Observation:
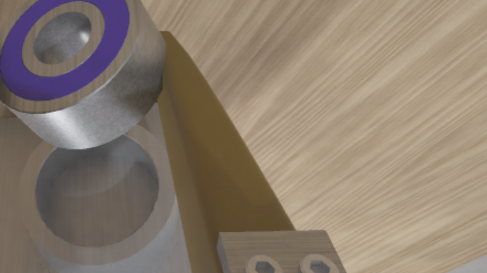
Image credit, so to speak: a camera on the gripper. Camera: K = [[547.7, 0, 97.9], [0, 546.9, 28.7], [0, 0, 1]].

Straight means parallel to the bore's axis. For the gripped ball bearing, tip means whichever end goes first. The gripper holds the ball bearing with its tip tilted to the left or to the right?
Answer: The tip is tilted to the right.

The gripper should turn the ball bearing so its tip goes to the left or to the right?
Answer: So the tip goes to the left.

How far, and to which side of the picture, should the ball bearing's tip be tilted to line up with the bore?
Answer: 17° to the left

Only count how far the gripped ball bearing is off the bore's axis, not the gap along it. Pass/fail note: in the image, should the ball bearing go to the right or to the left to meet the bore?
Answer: To the left

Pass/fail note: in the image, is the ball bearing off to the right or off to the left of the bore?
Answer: Off to the right
